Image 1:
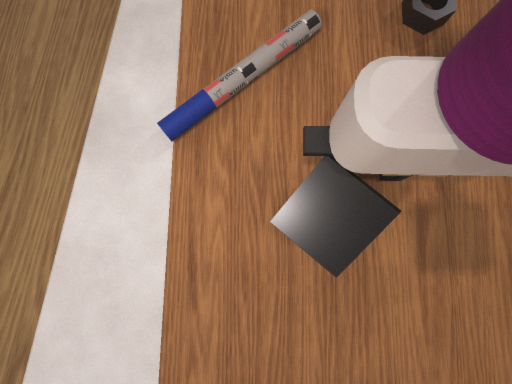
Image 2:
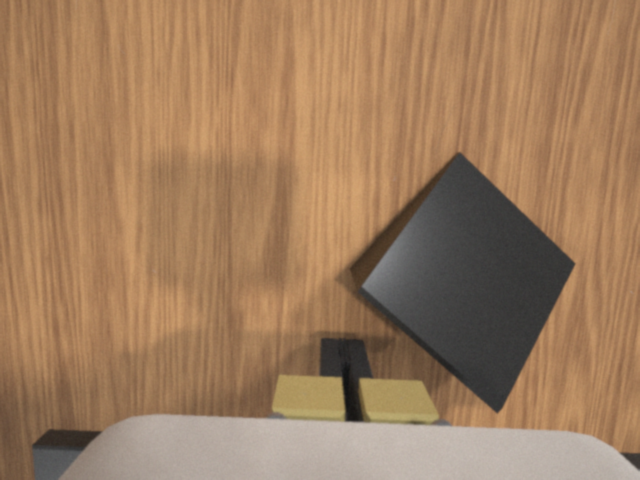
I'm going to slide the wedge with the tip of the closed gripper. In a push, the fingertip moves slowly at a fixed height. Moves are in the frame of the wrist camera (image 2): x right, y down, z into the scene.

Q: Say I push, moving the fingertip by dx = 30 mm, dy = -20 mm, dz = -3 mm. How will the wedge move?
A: It slides along with almost no turn.

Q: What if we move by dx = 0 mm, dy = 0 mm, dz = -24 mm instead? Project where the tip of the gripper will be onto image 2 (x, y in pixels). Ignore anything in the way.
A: (345, 392)
